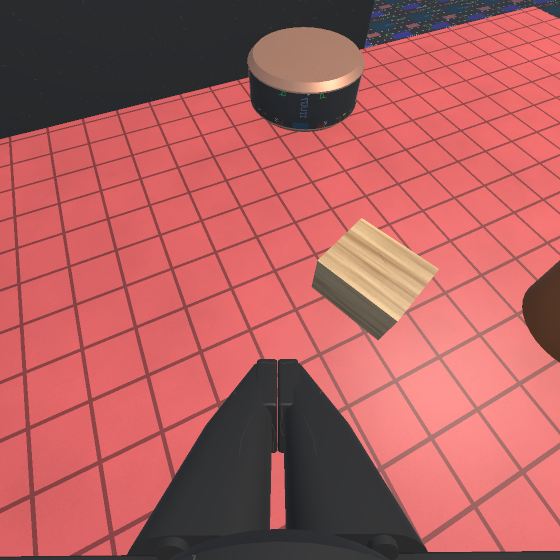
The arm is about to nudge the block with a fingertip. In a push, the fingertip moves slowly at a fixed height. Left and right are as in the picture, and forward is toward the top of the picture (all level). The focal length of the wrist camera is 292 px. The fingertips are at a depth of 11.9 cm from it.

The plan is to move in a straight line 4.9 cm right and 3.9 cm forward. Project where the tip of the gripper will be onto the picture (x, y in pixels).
[381, 293]

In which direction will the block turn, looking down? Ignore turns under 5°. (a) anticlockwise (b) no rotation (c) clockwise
a
